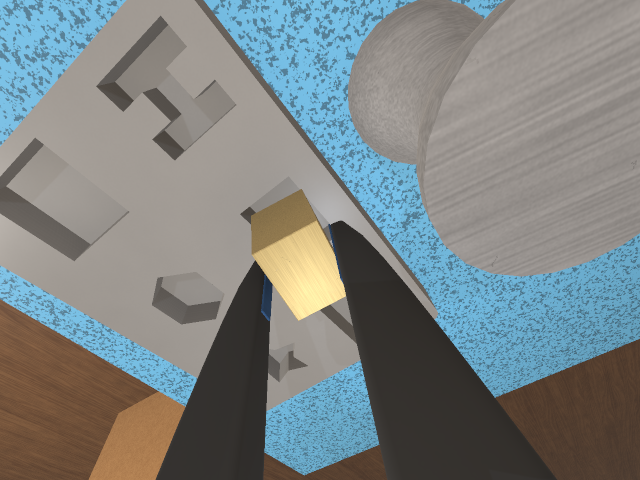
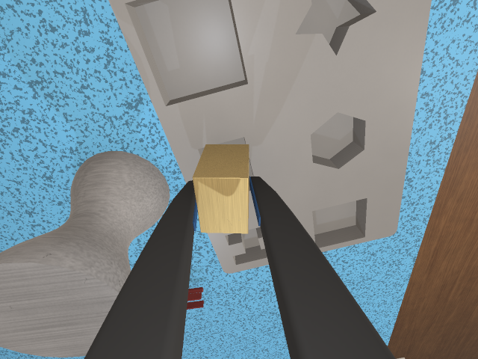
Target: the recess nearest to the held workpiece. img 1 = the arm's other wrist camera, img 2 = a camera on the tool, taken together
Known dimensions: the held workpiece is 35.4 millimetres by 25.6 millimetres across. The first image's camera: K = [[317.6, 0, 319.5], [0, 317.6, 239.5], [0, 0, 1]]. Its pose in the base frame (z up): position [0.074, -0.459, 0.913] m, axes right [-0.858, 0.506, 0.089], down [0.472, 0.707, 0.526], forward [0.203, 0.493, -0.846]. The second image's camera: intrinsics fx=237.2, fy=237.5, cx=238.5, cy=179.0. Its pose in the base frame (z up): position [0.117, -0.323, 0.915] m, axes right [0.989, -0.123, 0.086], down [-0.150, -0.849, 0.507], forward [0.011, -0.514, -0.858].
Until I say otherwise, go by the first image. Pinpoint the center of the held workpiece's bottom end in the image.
(294, 233)
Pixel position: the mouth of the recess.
(291, 224)
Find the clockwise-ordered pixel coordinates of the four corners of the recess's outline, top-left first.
(239, 214), (288, 176), (339, 234), (293, 265)
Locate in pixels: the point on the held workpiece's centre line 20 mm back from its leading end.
(300, 253)
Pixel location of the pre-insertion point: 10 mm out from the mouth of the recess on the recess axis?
(291, 235)
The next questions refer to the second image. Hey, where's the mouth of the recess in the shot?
(229, 170)
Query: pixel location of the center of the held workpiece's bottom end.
(228, 170)
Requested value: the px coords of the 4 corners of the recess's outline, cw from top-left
(197, 149), (244, 137), (256, 189), (215, 199)
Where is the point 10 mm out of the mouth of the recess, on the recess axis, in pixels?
(229, 178)
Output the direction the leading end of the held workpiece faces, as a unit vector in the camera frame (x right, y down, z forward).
[0.05, -0.54, 0.84]
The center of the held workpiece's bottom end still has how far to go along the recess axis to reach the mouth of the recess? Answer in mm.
4.3 mm
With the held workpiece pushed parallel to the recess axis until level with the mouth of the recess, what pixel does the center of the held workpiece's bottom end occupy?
(228, 166)
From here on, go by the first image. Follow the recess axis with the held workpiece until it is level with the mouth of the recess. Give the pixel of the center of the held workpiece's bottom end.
(294, 228)
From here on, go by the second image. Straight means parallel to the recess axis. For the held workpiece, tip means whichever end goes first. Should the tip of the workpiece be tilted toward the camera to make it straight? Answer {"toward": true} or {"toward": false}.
{"toward": false}
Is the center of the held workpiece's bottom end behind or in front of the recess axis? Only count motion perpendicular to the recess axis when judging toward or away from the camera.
in front
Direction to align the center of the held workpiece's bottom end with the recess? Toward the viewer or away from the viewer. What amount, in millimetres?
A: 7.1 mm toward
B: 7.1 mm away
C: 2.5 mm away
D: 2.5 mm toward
C
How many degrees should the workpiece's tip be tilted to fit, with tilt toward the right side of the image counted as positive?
-8°
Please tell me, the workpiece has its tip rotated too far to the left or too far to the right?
Too far to the right.
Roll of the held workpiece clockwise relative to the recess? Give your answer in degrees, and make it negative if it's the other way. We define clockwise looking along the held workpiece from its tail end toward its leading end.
12
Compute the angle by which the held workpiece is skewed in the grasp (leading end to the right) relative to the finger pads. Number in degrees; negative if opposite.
8
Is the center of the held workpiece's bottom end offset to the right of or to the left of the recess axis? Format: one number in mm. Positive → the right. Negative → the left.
-0.2
